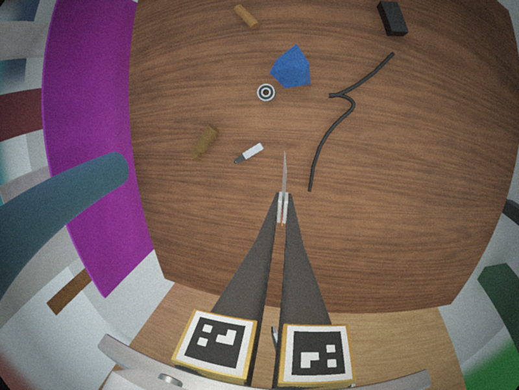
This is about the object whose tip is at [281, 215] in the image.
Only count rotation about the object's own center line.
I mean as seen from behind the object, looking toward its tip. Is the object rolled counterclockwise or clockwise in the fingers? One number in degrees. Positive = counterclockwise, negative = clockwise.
6.4
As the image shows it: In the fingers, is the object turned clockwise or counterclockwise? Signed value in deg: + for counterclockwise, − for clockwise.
6.4
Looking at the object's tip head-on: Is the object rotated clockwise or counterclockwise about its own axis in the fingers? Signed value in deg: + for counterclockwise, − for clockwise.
-6.4
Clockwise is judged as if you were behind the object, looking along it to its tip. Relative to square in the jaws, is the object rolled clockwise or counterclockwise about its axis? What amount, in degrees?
Counterclockwise, 6.4 deg
